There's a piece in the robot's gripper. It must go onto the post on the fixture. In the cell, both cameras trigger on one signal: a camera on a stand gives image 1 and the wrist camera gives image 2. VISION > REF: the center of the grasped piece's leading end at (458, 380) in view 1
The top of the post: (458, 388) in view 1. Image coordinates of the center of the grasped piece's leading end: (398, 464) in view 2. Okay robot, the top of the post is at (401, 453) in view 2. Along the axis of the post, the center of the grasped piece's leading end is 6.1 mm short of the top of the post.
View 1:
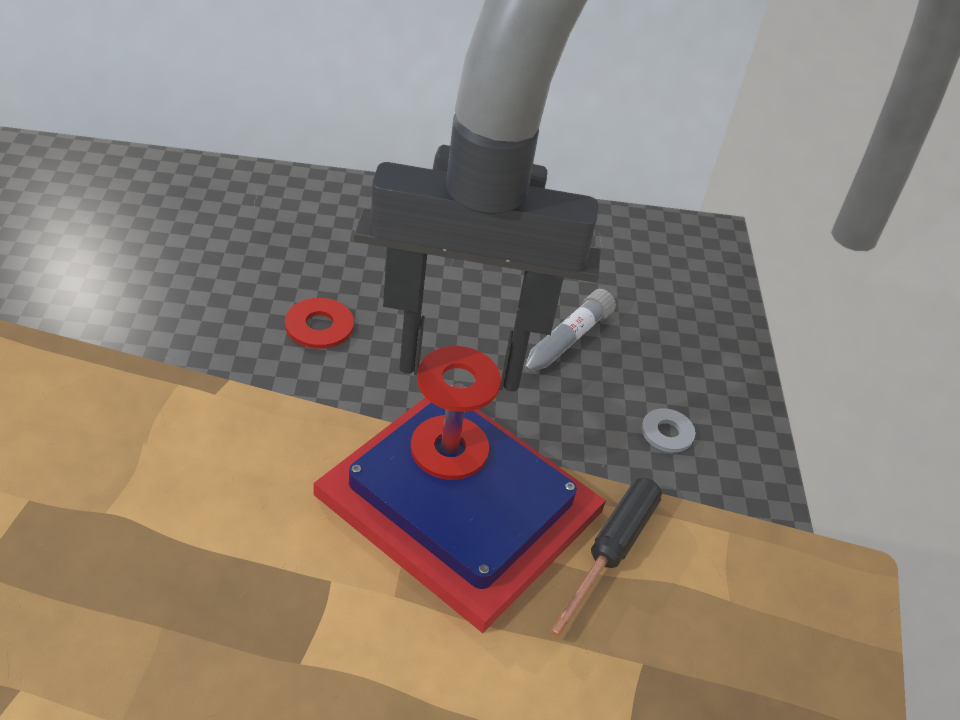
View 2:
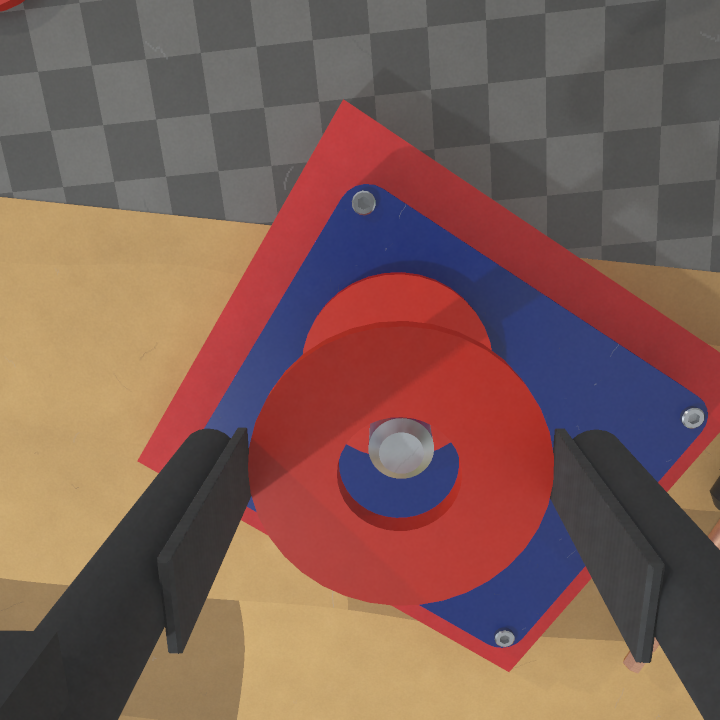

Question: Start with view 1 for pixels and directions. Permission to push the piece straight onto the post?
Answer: Yes. It's lined up and straight, so slide it straight on.
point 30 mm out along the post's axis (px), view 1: (463, 354)
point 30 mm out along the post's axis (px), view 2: (406, 542)
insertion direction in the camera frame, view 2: [0.04, -0.28, 0.96]
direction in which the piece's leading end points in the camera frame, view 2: [0.04, -0.28, 0.96]
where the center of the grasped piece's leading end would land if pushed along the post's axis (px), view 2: (398, 450)
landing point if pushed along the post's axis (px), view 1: (457, 387)
